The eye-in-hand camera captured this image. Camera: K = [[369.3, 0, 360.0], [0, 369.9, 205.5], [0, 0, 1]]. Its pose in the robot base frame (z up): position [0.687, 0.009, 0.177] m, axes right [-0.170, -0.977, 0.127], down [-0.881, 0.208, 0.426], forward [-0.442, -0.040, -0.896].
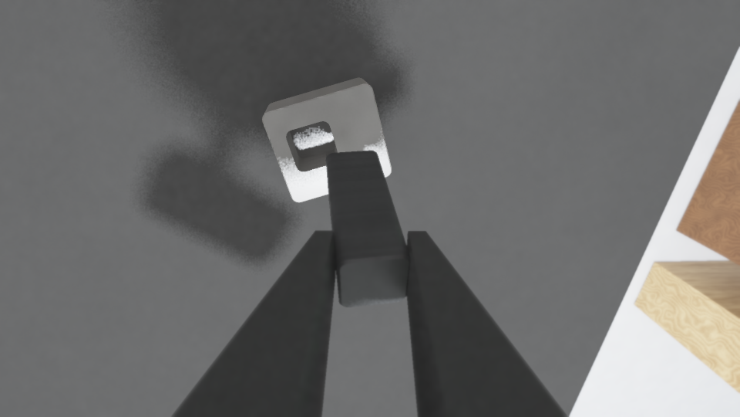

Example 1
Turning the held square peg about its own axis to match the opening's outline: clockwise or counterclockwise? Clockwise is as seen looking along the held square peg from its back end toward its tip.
counterclockwise

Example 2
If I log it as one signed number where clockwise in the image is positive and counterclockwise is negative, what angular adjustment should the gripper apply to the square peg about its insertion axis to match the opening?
-13°

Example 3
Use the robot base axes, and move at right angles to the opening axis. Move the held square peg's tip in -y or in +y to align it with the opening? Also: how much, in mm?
+y, 14 mm

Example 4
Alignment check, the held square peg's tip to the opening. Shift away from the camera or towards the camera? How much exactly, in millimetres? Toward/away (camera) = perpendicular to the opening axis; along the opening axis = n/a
towards, 3 mm

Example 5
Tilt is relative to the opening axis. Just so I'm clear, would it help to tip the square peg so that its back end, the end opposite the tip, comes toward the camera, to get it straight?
Yes

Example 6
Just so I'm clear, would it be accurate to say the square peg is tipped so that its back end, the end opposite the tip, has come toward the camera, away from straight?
No

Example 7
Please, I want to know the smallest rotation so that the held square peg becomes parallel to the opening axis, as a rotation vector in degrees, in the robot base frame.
[2, 13, 0]

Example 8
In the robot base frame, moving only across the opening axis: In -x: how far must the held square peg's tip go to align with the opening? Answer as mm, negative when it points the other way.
-4

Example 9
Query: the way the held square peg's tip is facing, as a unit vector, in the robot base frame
[0.23, -0.04, -0.97]

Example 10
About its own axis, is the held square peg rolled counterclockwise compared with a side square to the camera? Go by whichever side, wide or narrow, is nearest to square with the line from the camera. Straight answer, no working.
no

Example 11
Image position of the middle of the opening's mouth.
[312, 147]

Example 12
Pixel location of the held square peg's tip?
[352, 172]

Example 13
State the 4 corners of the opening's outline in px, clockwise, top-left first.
[283, 132], [327, 119], [340, 161], [298, 173]

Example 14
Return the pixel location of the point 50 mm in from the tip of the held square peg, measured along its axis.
[372, 272]

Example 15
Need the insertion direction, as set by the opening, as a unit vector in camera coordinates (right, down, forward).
[-0.13, -0.43, 0.90]

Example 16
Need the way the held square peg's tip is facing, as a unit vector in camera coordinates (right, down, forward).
[-0.13, -0.62, 0.77]

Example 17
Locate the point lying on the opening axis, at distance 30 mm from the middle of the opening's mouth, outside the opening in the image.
[313, 169]

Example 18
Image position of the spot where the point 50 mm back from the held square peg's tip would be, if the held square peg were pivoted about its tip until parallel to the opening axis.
[372, 239]

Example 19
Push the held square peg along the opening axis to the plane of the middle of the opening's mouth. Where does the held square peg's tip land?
[344, 148]
